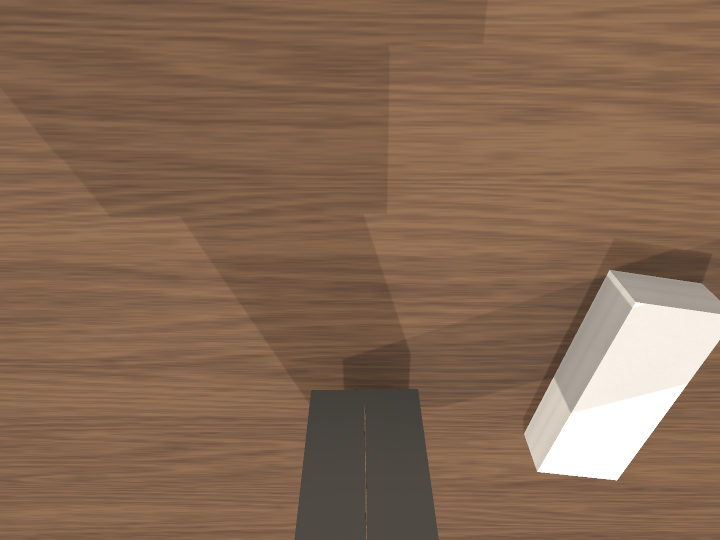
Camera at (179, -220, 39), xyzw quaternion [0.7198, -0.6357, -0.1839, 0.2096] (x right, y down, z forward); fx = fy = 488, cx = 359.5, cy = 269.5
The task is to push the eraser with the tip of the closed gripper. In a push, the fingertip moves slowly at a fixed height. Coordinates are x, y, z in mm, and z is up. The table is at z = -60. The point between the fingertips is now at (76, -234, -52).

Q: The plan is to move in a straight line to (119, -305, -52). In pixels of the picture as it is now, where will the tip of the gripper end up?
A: (687, 314)

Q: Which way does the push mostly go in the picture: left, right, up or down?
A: right

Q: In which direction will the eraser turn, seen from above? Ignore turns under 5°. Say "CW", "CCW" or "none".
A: CW

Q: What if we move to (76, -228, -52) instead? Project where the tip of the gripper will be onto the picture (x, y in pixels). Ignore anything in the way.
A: (342, 412)

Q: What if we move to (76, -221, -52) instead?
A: (318, 409)
